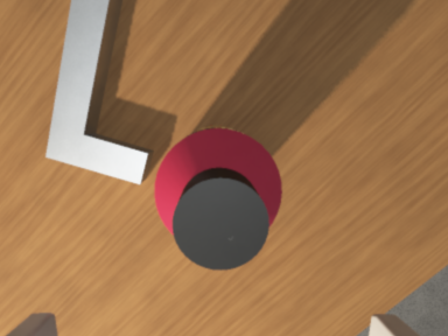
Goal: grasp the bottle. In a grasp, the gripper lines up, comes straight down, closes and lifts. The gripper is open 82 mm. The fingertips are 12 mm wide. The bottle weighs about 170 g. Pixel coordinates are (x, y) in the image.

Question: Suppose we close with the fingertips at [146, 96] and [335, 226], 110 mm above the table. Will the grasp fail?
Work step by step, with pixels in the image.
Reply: Way in: clear.
The fingers overlap it by 25 mm from their tips.
They meet a corner or a slope.
That's too steep for friction to hold.
Answer: Yes.
